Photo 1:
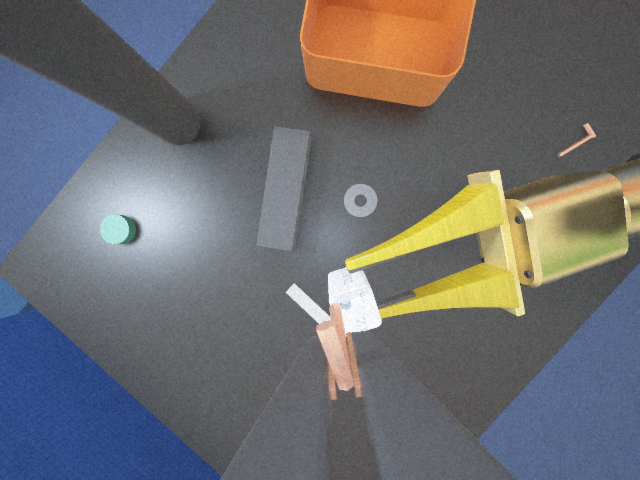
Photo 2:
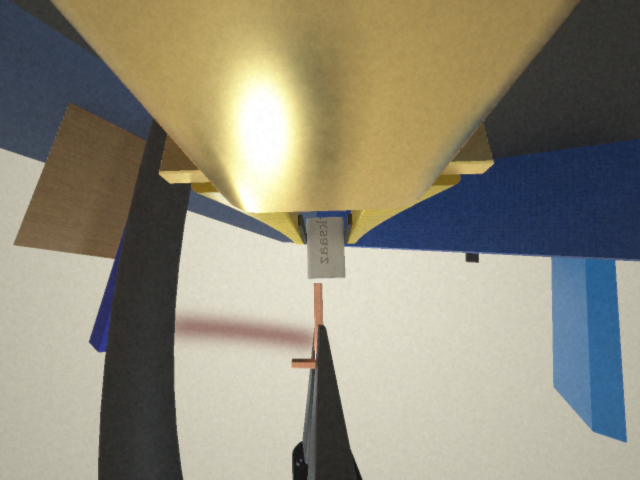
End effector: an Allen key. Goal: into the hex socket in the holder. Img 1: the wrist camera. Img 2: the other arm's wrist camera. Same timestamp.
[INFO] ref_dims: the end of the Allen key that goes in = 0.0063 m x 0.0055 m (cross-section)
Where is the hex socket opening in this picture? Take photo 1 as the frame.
[345, 304]

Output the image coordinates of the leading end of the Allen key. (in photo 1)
[335, 307]

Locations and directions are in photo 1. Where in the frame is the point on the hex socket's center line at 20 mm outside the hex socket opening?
[349, 322]

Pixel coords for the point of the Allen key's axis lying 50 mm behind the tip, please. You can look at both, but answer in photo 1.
[342, 367]

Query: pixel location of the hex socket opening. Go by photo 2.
[319, 279]

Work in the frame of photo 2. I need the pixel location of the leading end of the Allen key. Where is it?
[318, 283]

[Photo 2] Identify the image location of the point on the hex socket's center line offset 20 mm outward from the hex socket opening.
[320, 308]

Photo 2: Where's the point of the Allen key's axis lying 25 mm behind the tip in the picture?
[318, 319]

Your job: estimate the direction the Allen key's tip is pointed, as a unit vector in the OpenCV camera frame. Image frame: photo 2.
[-0.02, -0.98, 0.17]

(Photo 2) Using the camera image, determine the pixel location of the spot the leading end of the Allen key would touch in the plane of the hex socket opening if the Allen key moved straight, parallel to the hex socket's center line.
[317, 279]

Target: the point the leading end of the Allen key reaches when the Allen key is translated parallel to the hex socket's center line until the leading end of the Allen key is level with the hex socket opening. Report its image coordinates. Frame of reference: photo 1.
[335, 305]

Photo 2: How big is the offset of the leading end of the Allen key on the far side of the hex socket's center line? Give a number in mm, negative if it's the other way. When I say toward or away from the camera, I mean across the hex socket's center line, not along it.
+5.6

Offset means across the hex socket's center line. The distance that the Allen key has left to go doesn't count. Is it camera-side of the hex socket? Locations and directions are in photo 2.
No.

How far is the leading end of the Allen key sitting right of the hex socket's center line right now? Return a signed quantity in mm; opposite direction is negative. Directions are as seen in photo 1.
-5.7

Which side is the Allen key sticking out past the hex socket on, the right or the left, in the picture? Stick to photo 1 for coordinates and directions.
left
